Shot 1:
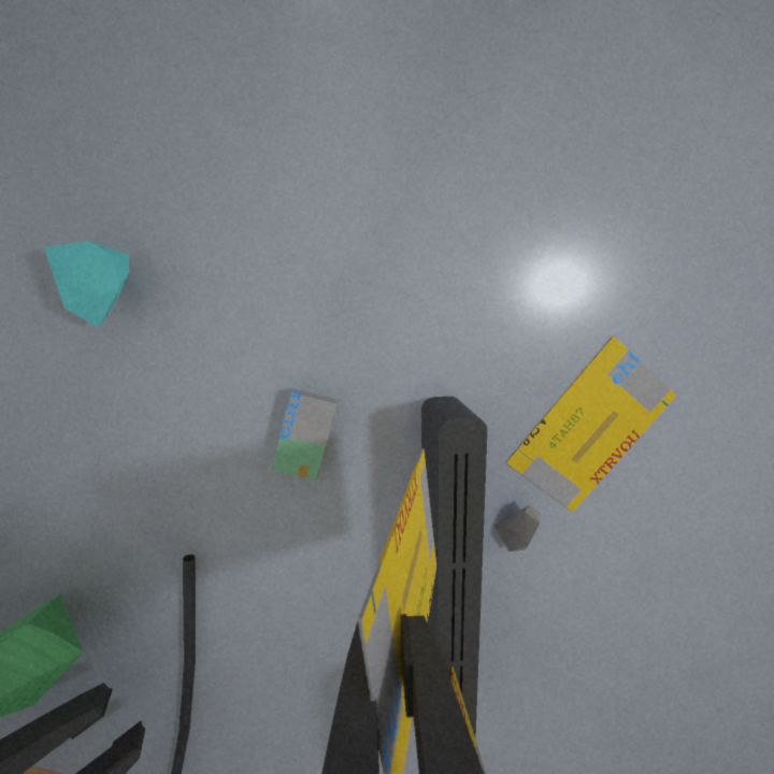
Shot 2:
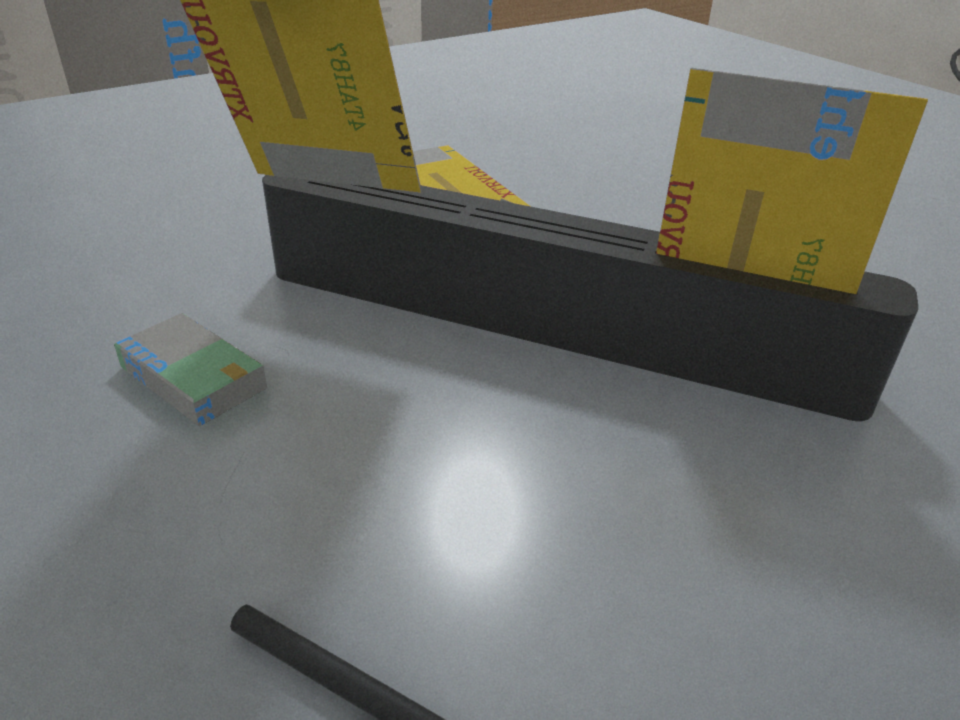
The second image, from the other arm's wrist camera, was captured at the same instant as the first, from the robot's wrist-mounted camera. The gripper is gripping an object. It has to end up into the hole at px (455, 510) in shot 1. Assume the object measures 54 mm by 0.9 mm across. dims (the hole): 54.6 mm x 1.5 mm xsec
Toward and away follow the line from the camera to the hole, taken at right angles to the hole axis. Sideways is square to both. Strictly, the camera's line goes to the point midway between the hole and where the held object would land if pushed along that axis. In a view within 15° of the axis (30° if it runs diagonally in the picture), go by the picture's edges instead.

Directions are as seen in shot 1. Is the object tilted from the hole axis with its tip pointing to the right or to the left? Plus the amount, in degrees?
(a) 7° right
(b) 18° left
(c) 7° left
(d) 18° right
d

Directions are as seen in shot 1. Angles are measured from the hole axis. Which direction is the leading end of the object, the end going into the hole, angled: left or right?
right

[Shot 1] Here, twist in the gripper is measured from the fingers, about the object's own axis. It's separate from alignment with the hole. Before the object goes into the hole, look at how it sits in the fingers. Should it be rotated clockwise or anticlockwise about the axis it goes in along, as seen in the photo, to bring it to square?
It should be rotated clockwise.

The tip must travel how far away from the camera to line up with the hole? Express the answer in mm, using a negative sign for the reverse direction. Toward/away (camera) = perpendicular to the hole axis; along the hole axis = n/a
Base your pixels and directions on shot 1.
12.2

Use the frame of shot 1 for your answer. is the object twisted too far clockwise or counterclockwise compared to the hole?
counterclockwise

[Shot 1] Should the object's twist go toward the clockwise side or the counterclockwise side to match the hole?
clockwise
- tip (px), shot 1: (429, 509)
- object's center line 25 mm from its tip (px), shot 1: (420, 546)
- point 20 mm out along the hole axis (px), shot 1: (469, 537)
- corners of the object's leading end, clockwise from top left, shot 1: (422, 452), (424, 452), (436, 563), (434, 563)
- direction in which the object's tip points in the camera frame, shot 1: [0.23, -0.24, 0.94]
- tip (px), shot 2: (337, 182)
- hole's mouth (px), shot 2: (381, 196)
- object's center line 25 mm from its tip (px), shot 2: (314, 113)
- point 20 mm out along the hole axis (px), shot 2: (378, 135)
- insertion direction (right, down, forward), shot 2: [-0.03, 0.80, 0.59]
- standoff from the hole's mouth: 8.9 mm
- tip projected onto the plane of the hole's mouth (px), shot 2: (340, 209)
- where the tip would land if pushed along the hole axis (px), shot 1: (424, 498)

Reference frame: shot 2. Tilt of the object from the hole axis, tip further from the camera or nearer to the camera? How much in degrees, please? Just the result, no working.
further, 17°
